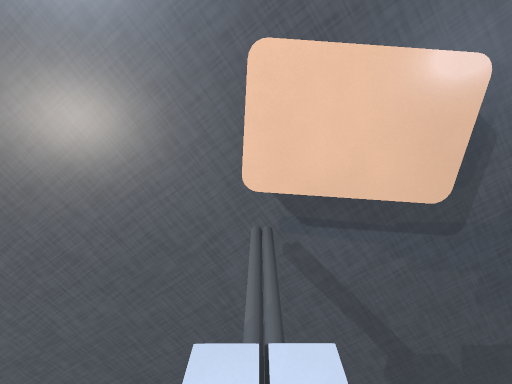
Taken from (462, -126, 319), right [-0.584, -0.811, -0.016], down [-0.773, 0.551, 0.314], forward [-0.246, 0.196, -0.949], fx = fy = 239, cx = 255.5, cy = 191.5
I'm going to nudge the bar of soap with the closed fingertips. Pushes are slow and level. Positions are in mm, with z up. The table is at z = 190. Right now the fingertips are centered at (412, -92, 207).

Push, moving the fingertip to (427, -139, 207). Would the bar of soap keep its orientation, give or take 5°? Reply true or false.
true
